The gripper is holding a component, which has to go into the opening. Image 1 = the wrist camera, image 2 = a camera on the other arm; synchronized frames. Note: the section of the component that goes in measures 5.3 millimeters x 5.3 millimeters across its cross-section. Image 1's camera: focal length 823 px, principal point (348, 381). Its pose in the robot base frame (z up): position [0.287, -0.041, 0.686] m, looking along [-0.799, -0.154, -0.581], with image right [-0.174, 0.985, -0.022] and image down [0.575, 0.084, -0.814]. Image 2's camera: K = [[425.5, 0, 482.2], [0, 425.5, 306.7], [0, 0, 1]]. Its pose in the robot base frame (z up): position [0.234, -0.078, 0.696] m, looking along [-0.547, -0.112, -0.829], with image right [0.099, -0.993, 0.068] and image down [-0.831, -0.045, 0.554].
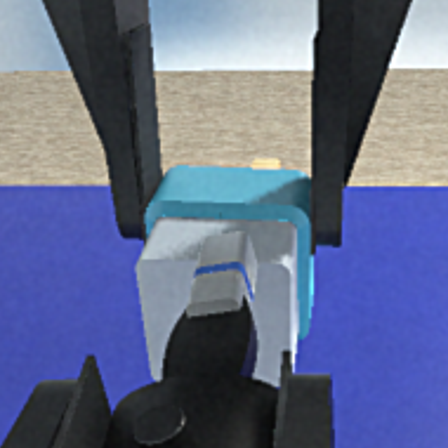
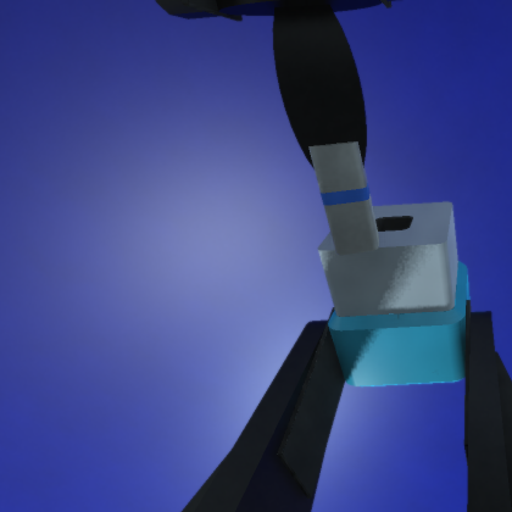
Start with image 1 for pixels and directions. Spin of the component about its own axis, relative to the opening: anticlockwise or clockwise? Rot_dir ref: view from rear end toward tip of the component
Anticlockwise

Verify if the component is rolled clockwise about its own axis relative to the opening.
No

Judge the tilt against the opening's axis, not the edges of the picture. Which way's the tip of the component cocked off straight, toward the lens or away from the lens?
Toward

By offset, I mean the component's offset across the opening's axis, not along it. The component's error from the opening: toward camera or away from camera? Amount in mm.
Toward camera, 10.7 mm.

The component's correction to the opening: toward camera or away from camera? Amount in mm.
Away from camera, 10.7 mm.
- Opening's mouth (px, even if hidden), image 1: (217, 326)
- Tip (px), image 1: (230, 252)
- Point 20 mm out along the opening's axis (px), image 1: (188, 438)
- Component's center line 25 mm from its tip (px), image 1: (200, 410)
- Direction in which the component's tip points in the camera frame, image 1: [0.00, -0.66, 0.75]
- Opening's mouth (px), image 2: (391, 223)
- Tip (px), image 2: (358, 246)
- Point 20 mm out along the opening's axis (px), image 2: (364, 71)
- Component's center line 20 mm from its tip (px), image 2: (317, 66)
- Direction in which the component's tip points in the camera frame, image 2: [0.08, 0.88, 0.47]
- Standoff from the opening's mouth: 1.0 mm
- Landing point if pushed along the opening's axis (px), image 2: (360, 254)
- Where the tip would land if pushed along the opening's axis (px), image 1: (231, 248)
